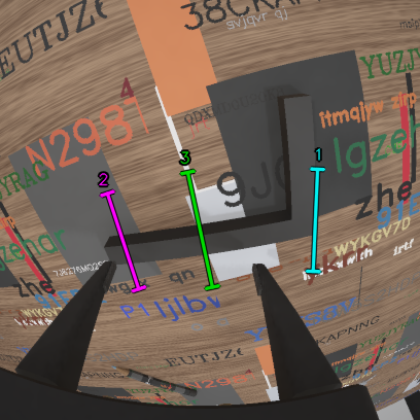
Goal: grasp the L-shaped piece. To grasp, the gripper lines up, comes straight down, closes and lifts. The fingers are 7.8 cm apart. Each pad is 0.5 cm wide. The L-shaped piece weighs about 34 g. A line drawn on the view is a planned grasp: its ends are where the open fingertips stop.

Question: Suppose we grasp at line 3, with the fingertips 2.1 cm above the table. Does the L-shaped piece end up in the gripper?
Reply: No.
